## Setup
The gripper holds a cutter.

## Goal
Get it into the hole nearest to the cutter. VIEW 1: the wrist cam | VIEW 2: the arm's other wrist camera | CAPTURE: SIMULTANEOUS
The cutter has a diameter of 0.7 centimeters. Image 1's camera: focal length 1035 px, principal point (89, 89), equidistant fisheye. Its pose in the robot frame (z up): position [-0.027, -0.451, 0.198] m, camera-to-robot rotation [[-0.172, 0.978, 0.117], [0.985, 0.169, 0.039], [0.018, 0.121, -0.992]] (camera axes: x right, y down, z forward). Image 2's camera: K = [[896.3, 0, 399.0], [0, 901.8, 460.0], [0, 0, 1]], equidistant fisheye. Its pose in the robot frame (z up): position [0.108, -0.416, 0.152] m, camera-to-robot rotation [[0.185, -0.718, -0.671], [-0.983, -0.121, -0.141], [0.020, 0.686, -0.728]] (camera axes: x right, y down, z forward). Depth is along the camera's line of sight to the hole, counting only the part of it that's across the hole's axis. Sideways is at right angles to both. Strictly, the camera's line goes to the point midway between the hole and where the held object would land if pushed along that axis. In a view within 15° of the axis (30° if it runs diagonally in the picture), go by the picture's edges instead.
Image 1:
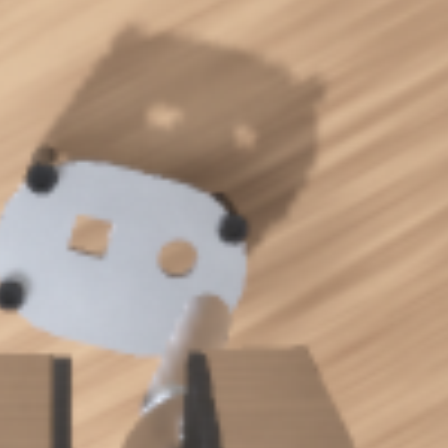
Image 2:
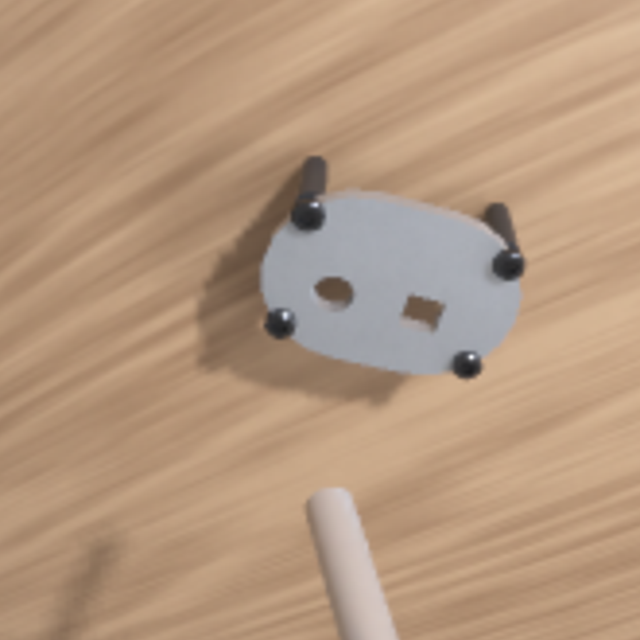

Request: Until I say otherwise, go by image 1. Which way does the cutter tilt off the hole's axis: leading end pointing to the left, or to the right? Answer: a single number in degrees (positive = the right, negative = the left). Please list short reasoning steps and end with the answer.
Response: Leading end at (207, 316)
30 mm back along its center line: (175, 404)
If it were straight, that would be at (241, 406)
The difference has a component of 61.4 px to the left
At about 9.1 px/mm, that's 61.4 / 9.1 = 6.7 mm
Its back end leans asin(6.7 / 30) = 13° that way, so its leading end points to the right
=> 13
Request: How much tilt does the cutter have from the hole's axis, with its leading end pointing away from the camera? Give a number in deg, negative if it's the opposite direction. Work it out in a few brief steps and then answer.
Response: Leading end at (207, 316)
30 mm back along its center line: (175, 404)
If it were straight, that would be at (241, 406)
The difference has a component of 21.3 px nearer to the camera
At about 8.07 px/mm, that's 21.3 / 8.07 = 2.6 mm
Its back end leans asin(2.6 / 30) = 5° that way, so its leading end points further from the camera
=> 5
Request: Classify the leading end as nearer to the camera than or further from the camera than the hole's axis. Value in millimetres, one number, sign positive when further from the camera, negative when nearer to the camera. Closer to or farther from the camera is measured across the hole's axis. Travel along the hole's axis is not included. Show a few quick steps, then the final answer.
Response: Image 1: leading end at (207, 316), hole at (178, 259)
Image 2: leading end at (327, 501), hole at (333, 294)
Let g be the gap along the axis, d the offset away from image 1's camera, and s the offset to the right in image 1
s ≈ 1.2 mm
In image 1 it looks 8.8 mm out along the axis: 0.3 g + 0.95 d - 0.01 s = 8.8
In image 2 it looks 29.0 mm out along the axis: 0.54 g - 0.76 d + 0.37 s = 29.0
Solving: g = 45.6 mm, d = -5.1 mm
=> -5.1
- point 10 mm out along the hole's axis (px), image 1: (183, 275)
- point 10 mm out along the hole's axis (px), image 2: (331, 326)
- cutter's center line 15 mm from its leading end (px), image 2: (351, 582)
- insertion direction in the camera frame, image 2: [-0.02, -0.69, 0.73]
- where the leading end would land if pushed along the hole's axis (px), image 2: (337, 318)
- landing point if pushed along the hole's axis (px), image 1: (175, 232)
